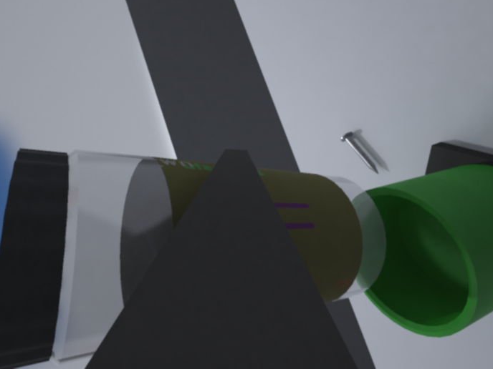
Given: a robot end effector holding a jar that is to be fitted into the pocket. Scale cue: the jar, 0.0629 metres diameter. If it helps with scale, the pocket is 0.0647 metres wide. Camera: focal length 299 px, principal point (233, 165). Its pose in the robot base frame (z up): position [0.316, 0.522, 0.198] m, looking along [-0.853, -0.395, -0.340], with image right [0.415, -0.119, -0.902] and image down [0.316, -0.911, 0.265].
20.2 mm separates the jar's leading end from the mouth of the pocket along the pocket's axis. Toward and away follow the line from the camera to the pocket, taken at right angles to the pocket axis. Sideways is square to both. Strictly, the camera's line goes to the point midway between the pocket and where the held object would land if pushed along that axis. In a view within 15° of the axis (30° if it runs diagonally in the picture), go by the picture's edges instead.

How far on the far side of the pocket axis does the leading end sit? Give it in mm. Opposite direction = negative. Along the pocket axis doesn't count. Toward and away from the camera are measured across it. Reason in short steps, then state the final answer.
Leading end at (331, 234), pocket at (394, 258)
Gap along the axis ≈ 20.2 mm
Pushed straight in, it lands at (359, 225)
Its miss has a component of 16.5 px away from the camera
Scale that way ≈ 1.36 px/mm
Offset = 16.5 / 1.36 = 12.1 mm
Final answer: 12.1
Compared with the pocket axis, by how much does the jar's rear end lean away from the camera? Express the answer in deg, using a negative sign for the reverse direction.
-15
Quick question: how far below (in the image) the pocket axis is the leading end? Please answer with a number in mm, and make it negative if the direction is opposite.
-21.3
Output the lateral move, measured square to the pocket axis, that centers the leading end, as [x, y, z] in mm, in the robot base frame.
[23.8, -6.0, 0.7]
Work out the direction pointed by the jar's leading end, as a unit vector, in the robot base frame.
[-0.08, -0.39, -0.92]
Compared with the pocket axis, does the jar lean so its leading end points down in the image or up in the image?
down
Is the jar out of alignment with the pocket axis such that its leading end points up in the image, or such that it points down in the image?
down
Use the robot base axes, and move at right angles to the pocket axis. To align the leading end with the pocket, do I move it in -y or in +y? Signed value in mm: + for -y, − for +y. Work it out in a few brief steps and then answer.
Move down in the image ≈ 21.3 mm, along [0.72, -0.69, 0.08]
Move away from the camera ≈ -12.2 mm, along [-0.69, -0.72, 0.08]
y: 21.3 × -0.69 + -12.2 × -0.72 = -5.9 mm
Final answer: 5.9
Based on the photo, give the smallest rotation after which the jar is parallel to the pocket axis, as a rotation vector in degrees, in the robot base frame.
[16, -5, 1]
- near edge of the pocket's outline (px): (452, 243)
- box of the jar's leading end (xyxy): [293, 179, 384, 292]
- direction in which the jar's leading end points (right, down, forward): [0.84, 0.09, 0.53]
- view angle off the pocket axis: 46°
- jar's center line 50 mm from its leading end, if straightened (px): (248, 260)
